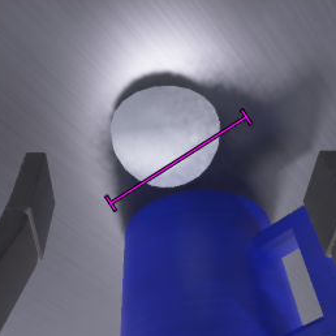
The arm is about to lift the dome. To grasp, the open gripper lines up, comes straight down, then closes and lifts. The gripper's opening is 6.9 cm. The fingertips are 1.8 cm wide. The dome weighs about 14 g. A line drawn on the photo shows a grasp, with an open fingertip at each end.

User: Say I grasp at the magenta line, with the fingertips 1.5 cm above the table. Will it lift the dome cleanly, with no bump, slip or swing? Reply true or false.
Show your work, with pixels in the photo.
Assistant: Open fingertips: (110, 203) and (246, 116)
Way in: clear.
The fingers overlap it by 0.8 cm from their tips.
They meet a corner or a slope.
That's too steep for friction to hold.
Answer: false
